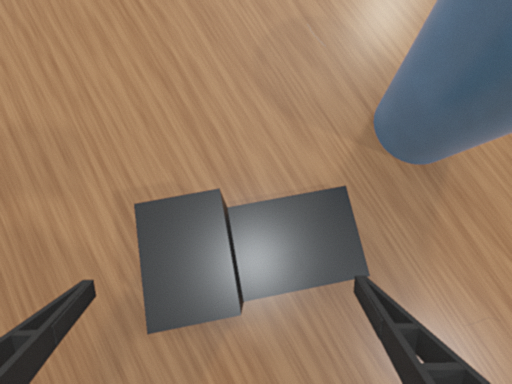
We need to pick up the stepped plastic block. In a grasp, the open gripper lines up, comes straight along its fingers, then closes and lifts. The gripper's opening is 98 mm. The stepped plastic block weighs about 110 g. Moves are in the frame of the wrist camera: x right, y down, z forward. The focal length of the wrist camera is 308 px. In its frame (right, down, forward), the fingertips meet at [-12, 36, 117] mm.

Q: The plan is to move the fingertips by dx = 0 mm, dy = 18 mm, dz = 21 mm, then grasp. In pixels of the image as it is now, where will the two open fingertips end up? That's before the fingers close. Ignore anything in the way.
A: [120, 313] and [339, 309]

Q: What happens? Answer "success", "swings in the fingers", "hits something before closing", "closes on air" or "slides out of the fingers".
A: slides out of the fingers

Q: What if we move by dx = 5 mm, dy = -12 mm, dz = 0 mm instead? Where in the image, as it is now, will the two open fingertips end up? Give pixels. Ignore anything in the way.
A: [107, 256] and [365, 252]

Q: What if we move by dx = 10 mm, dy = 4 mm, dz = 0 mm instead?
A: [122, 298] and [380, 294]

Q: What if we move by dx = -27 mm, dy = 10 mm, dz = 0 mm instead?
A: [23, 314] and [283, 310]

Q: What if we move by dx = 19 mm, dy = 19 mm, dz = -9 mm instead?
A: [135, 350] and [416, 345]

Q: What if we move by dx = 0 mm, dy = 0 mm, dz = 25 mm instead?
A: [123, 271] and [336, 267]

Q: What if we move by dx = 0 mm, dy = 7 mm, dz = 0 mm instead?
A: [95, 307] and [353, 303]
